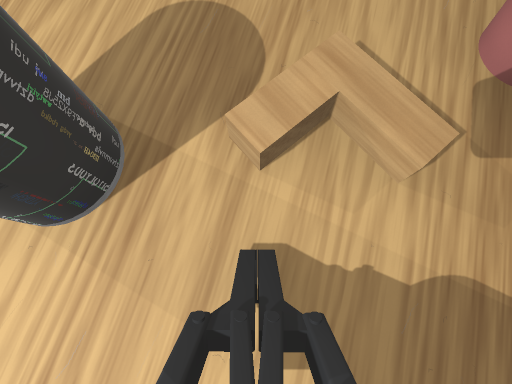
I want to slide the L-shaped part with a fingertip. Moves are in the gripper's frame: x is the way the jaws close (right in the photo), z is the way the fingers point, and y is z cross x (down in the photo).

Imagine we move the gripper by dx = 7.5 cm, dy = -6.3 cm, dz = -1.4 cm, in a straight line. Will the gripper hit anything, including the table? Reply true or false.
false

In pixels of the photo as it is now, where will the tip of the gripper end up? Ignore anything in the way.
(465, 146)

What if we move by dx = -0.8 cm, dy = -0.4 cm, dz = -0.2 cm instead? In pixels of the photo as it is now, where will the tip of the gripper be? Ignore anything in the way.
(240, 254)

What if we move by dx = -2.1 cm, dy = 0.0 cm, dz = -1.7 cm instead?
(210, 283)
